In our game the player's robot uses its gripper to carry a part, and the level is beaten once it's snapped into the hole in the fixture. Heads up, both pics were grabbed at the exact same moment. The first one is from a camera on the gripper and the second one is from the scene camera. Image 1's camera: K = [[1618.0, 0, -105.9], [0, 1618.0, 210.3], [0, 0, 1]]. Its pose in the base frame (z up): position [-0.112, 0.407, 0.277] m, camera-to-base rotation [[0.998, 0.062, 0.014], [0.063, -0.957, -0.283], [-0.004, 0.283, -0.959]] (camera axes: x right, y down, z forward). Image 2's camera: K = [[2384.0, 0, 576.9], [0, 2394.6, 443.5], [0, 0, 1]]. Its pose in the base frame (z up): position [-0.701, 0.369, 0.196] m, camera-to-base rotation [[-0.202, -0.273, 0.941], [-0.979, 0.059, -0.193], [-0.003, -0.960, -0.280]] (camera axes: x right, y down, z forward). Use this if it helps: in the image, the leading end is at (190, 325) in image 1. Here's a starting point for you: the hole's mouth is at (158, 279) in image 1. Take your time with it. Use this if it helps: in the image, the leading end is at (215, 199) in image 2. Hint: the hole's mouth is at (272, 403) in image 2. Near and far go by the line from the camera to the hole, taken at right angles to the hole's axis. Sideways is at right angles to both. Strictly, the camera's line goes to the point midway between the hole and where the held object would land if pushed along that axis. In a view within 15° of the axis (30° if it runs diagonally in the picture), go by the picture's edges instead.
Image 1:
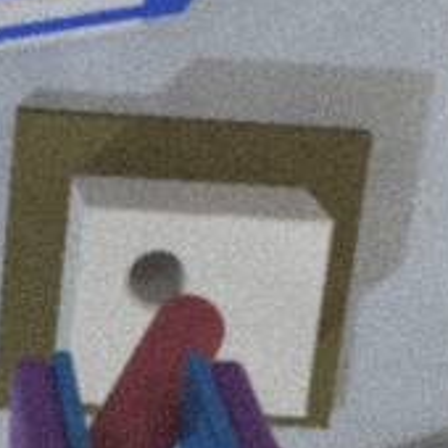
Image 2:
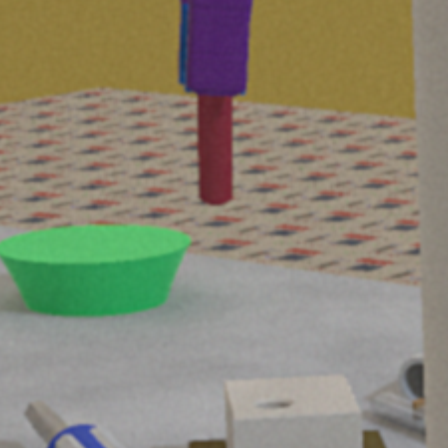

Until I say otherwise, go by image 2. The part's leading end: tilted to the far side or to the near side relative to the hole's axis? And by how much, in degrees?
far side, 19 degrees
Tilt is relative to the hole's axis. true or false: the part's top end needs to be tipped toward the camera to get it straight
false
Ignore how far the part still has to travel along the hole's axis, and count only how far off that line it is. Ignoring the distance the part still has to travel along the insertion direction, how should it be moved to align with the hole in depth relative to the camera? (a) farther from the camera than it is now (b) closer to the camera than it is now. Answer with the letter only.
a
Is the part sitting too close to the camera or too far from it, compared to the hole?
Too close
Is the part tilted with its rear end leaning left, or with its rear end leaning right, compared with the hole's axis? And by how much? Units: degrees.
right, 2 degrees
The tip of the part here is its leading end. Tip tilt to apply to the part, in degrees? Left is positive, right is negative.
-2°
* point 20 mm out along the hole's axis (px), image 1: (178, 322)
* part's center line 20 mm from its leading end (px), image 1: (161, 381)
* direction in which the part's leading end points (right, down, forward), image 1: [0.33, -0.26, 0.91]
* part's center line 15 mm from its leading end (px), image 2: (215, 148)
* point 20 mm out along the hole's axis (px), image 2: (270, 332)
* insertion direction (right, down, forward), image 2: [0.00, 0.96, 0.28]
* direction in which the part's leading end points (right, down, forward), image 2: [-0.08, 0.82, 0.57]
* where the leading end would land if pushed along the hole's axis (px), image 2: (225, 412)
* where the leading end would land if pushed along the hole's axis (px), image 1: (129, 199)
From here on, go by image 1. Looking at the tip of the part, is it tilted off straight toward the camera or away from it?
Away
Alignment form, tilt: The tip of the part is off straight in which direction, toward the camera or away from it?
The tip is off straight by 9° away from the camera.
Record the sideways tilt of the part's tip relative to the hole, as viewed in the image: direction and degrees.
Right, 17°
